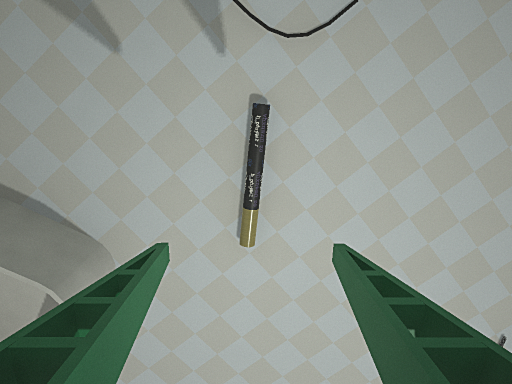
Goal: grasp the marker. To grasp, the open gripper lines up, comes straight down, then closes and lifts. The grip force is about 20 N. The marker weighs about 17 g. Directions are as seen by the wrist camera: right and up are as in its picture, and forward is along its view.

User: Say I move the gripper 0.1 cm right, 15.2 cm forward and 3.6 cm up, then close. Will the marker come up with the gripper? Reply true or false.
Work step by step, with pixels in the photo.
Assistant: Open fingertips: (215, 181) and (293, 181)
Their height above the table: 2.3 cm
Way in: clear.
Between the pads: nothing. They close 0.7 cm short of it.
Answer: false

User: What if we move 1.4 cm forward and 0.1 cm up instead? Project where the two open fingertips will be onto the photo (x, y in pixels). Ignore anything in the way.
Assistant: (177, 244) and (325, 244)

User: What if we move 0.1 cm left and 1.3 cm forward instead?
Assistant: (174, 246) and (323, 247)
